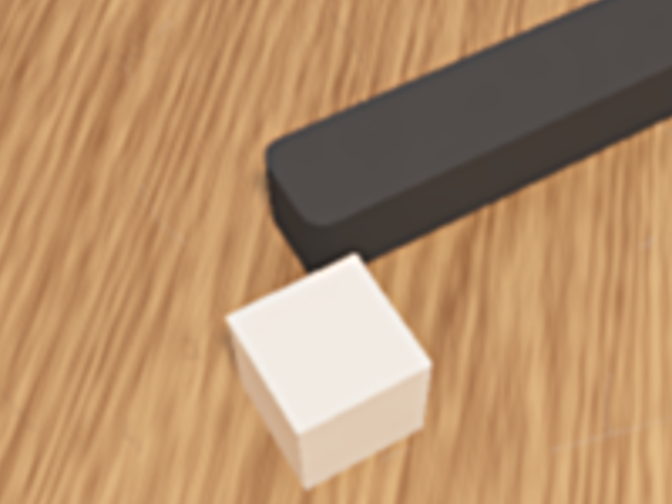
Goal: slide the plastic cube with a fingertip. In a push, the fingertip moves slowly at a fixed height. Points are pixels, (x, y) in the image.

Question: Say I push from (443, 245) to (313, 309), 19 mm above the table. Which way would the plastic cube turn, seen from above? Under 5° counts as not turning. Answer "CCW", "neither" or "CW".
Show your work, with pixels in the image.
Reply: In the image, it goes mostly left.
The center of mass is at (329, 375). Projected to the push's height, it's at (328, 355).
The push's line passes above the center of mass.
Pushing left, above the center of mass, turns it counterclockwise.
Answer: CCW
